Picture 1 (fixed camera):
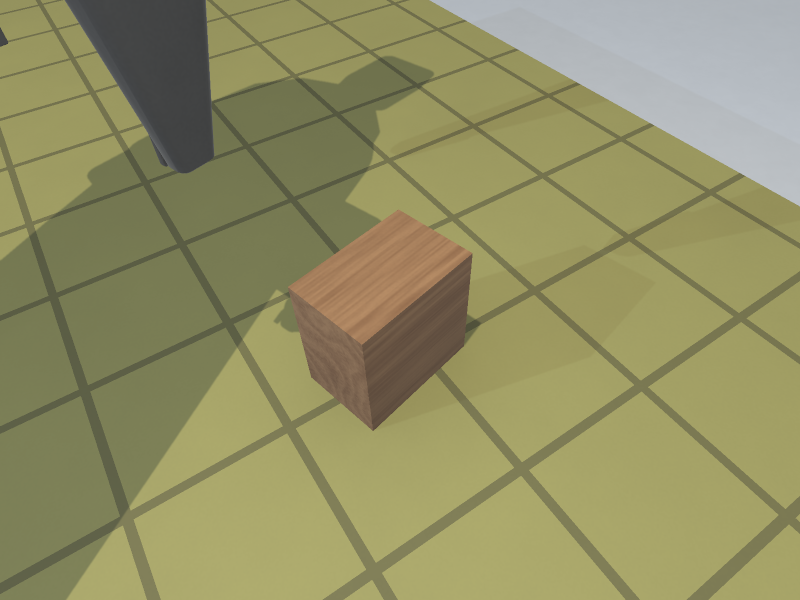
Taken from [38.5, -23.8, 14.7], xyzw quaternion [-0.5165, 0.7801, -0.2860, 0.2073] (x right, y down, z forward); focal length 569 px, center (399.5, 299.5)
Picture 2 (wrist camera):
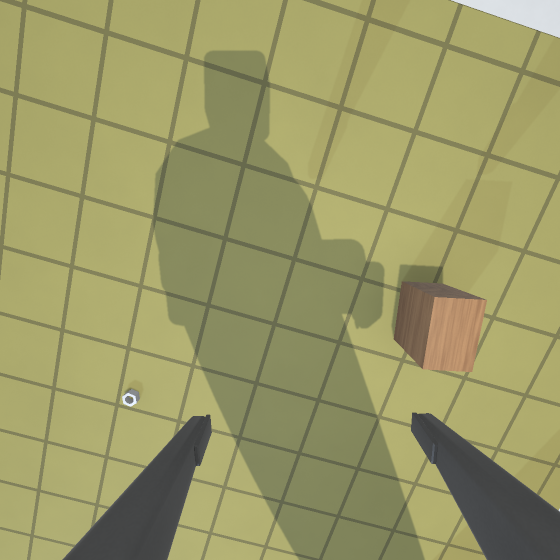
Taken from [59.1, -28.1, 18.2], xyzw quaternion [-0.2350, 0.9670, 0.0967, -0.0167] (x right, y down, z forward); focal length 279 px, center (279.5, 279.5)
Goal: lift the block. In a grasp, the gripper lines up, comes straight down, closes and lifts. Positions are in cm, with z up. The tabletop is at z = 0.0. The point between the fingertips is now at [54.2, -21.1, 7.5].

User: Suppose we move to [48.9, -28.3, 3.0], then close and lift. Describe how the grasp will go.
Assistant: It's held firmly, and lifts cleanly.

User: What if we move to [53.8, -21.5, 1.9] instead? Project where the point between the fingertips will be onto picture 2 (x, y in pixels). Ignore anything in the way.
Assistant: [311, 358]

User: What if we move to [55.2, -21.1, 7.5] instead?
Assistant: [289, 412]
